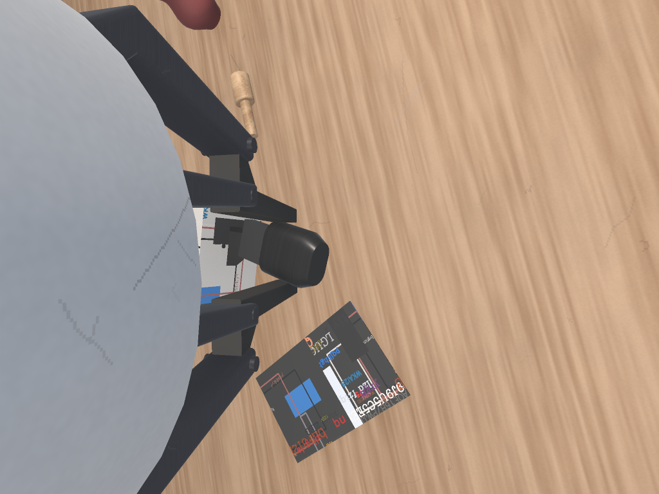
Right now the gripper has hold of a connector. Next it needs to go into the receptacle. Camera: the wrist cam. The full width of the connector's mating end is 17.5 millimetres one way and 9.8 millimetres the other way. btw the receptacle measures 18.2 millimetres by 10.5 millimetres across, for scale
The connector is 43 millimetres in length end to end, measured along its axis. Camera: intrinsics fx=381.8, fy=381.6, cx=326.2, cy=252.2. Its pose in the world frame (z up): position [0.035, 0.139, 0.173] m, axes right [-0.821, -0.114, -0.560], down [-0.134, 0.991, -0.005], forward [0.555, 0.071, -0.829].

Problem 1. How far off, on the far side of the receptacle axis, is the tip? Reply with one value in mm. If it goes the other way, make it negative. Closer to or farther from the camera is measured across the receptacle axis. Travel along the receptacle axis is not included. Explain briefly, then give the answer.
Tip at (249, 237), receptacle at (236, 246)
Gap along the axis ≈ 5.0 mm
Pushed straight in, it lands at (241, 236)
Its miss has a component of 3.1 px farther from the camera
Scale that way ≈ 1.58 px/mm
Offset = 3.1 / 1.58 = 2.0 mm
Answer: +2.0
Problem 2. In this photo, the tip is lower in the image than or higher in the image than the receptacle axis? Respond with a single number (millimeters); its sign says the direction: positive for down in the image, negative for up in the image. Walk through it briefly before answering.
Tip at (249, 237), receptacle at (236, 246)
Gap along the axis ≈ 5.0 mm
Pushed straight in, it lands at (241, 236)
Its miss has a component of 10.7 px up in the image
Scale that way ≈ 2.11 px/mm
Offset = 10.7 / 2.11 = 5.1 mm
Answer: -5.1
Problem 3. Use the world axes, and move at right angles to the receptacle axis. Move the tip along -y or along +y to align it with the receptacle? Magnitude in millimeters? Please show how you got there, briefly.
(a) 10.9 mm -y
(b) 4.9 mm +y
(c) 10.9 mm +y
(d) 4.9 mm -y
Move down in the image ≈ 5.1 mm, along [0.00, 1.00, 0.10]
Move farther from the camera ≈ -2.0 mm, along [0.00, 0.10, -1.00]
y: 5.1 × 1.0 + -2.0 × 0.1 = 4.9 mm
Answer: b
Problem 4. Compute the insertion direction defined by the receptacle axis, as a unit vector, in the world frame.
[1.00, 0.00, 0.00]
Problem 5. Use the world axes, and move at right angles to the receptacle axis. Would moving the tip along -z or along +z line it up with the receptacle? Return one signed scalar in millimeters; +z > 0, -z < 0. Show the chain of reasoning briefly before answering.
Move down in the image ≈ 5.1 mm, along [0.00, 1.00, 0.10]
Move farther from the camera ≈ -2.0 mm, along [0.00, 0.10, -1.00]
z: 5.1 × 0.1 + -2.0 × -1.0 = 2.5 mm
Answer: +2.5
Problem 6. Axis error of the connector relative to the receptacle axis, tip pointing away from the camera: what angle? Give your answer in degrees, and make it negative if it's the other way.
+1
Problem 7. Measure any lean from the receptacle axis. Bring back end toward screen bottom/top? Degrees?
Toward screen top, 9°
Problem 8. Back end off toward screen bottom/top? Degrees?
Toward screen bottom, 9°
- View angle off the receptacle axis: 43°
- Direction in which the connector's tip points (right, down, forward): [-0.77, -0.28, 0.57]
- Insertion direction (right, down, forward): [-0.82, -0.13, 0.56]
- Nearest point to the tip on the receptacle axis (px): (244, 247)
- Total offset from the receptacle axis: 5.4 mm
